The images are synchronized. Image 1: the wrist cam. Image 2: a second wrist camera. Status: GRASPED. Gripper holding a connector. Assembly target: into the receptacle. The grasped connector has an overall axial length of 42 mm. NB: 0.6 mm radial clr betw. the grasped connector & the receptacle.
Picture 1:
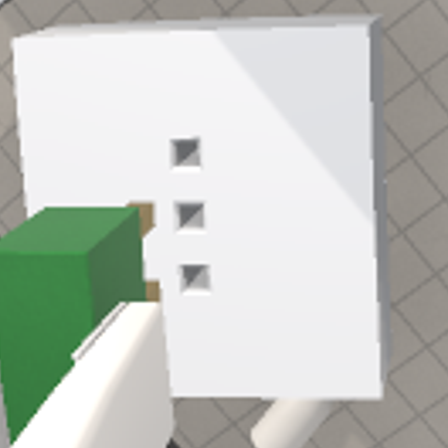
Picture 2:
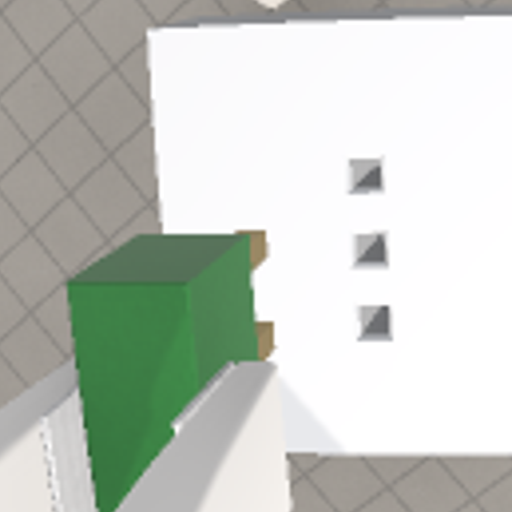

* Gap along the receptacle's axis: 44 mm
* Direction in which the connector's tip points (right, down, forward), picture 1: [0.00, -0.25, 0.97]
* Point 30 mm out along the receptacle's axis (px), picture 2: (323, 302)
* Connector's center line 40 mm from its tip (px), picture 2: (152, 455)
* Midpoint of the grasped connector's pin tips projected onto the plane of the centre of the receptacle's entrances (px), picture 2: (338, 250)
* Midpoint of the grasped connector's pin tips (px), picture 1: (149, 292)
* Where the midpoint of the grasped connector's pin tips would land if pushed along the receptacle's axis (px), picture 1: (215, 217)
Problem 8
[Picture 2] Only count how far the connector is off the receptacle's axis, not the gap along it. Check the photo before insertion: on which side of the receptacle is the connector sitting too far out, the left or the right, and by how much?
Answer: The left, 5 mm
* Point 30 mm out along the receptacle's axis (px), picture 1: (145, 265)
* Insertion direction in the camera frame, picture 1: [0.00, -0.25, 0.97]
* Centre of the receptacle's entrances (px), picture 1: (190, 218)
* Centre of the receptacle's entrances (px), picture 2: (368, 249)
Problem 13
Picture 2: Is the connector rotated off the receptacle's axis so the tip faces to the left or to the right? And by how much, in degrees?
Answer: 0.0°
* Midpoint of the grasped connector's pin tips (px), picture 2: (260, 335)
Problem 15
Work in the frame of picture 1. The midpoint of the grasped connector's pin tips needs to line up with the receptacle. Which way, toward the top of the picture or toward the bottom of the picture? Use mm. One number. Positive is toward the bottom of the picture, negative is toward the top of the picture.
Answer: 0
